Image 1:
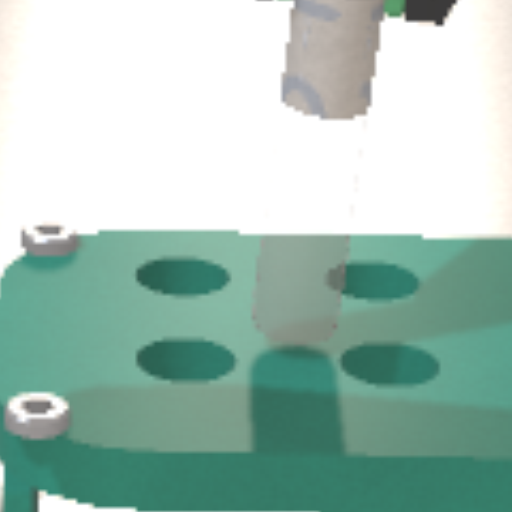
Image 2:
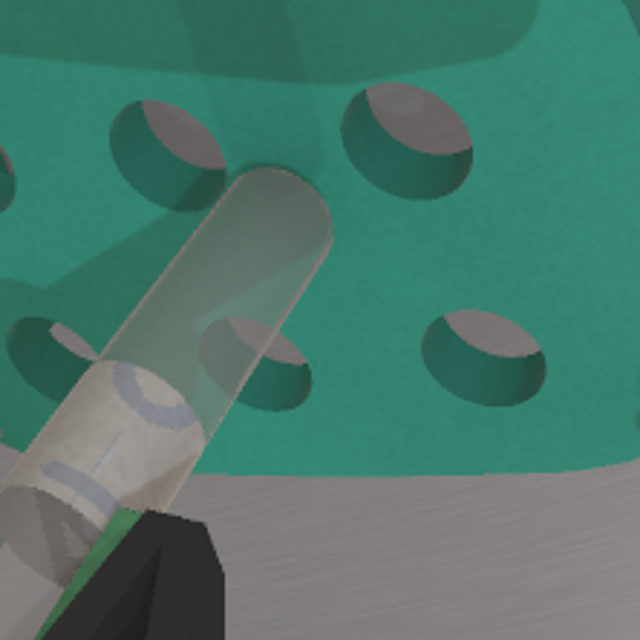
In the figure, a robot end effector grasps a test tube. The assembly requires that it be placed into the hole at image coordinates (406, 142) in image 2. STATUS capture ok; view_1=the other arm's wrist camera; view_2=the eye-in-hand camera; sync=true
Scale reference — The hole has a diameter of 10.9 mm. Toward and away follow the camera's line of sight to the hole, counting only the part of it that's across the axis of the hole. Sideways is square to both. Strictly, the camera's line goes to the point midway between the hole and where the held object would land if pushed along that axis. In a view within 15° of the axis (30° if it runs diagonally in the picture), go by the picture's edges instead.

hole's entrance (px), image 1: (186, 360)
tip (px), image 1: (293, 327)
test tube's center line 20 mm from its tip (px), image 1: (317, 156)
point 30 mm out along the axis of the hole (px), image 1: (195, 94)
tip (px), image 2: (284, 212)
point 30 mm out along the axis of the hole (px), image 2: (285, 389)
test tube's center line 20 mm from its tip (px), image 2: (178, 363)
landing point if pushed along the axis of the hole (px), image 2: (292, 199)
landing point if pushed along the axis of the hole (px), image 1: (292, 344)
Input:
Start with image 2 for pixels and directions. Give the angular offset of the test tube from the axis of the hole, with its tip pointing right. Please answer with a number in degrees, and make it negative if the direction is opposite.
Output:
4
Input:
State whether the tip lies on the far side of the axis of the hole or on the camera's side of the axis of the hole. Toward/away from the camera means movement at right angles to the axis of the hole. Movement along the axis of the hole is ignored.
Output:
far side
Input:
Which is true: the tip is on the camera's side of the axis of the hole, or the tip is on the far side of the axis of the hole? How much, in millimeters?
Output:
11.1 mm to the far side
